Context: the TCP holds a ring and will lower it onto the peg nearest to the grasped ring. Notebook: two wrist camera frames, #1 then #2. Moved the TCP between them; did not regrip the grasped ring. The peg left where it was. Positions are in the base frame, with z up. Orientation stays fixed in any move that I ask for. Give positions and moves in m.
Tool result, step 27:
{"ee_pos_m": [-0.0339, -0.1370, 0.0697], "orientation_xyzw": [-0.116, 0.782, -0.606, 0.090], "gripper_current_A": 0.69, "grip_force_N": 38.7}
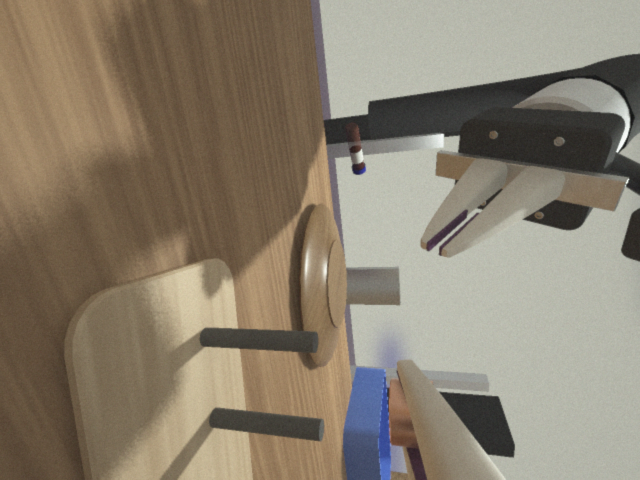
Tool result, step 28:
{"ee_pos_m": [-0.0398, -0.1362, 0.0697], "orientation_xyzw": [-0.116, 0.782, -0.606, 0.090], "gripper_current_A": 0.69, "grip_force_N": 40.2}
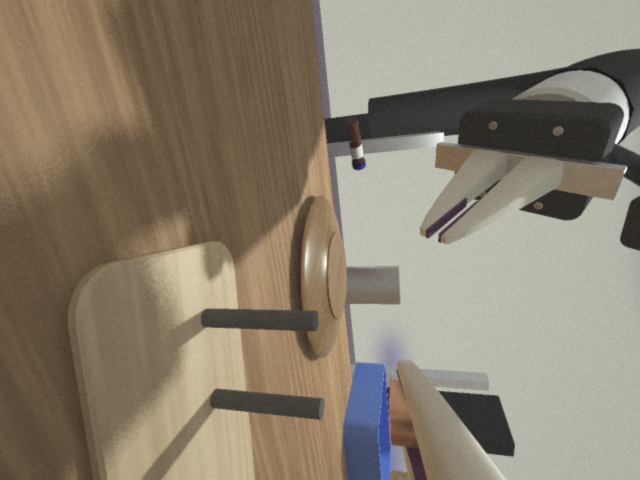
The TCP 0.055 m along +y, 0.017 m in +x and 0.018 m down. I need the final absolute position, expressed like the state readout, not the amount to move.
[-0.0228, -0.0812, 0.0517]
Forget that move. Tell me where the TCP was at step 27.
[-0.0339, -0.1370, 0.0697]
